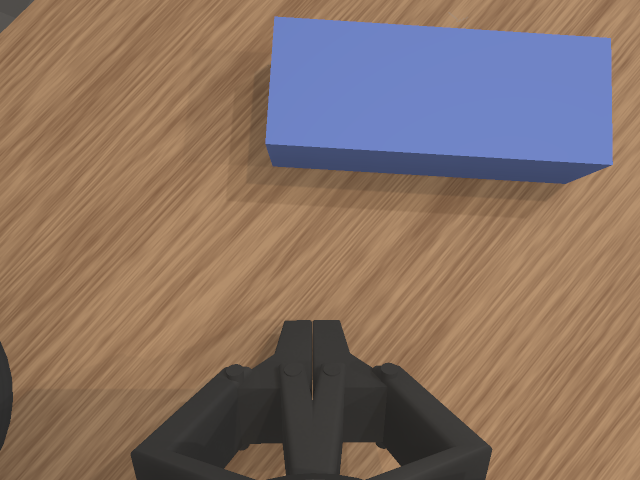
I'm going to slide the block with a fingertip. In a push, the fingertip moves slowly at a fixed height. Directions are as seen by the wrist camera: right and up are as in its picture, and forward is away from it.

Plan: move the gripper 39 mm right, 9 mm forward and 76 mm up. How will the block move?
It slides along with almost no turn.

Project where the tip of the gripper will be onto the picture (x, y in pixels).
[426, 121]

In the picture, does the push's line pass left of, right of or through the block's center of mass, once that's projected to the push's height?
Through it

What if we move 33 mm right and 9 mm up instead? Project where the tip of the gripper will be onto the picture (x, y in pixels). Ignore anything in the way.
[413, 316]
